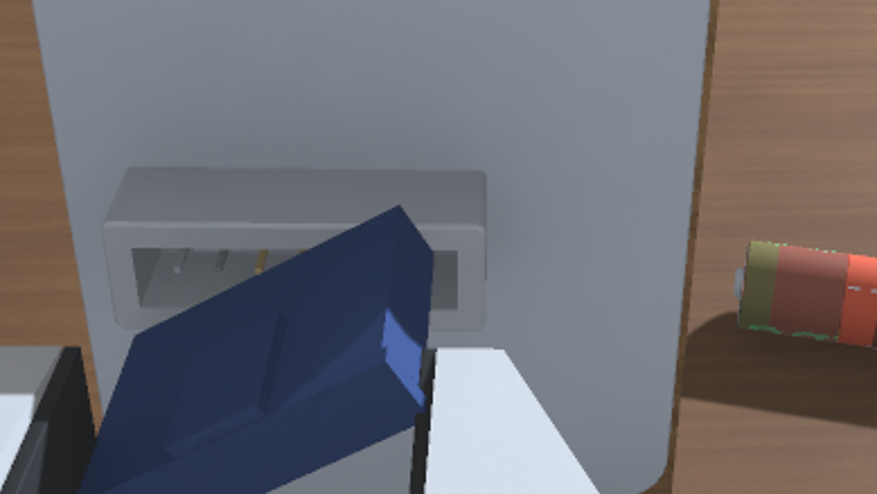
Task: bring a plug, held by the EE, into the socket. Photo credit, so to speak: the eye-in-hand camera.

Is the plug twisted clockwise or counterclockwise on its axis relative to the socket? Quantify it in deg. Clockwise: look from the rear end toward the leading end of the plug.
Counterclockwise, 30°
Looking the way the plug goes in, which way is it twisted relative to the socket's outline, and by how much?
Counterclockwise, 30°
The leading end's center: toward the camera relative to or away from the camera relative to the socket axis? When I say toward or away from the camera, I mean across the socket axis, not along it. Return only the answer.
Away
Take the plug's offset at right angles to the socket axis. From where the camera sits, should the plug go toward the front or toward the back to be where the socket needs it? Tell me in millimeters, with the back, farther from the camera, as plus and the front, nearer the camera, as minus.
-1.1 mm
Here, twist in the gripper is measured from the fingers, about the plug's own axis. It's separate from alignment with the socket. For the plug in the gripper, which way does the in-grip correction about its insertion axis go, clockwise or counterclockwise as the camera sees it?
clockwise
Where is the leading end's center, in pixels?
[282, 293]
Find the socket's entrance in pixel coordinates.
[297, 279]
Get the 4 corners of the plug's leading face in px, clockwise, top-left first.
[135, 333], [399, 202], [434, 251], [173, 377]
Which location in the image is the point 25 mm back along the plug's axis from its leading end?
[243, 458]
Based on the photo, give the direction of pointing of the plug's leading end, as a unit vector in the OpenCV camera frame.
[-0.03, -0.51, 0.86]
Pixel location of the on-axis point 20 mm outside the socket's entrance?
[269, 404]
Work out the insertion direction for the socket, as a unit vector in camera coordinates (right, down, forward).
[-0.03, -0.51, 0.86]
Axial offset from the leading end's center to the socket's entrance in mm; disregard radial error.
1.4 mm
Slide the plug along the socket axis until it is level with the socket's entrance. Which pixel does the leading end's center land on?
[284, 285]
